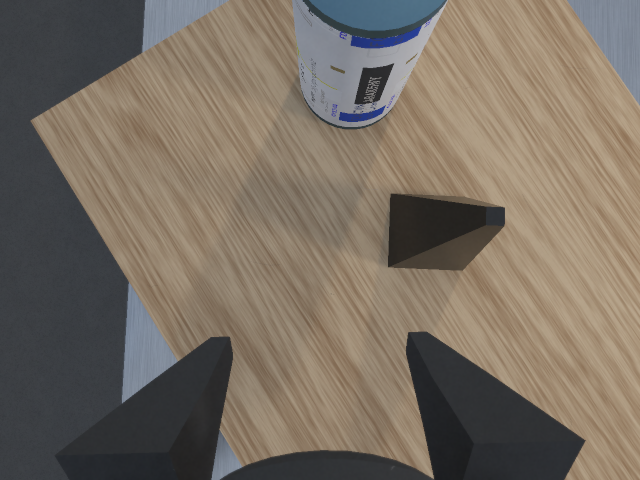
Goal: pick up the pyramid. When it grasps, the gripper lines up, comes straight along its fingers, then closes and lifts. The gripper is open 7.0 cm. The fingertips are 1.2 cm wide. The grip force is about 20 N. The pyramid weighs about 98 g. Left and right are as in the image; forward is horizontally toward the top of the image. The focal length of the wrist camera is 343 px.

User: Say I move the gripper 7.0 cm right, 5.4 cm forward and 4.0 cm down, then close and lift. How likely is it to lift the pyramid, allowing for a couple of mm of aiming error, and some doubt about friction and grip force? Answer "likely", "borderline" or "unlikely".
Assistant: likely
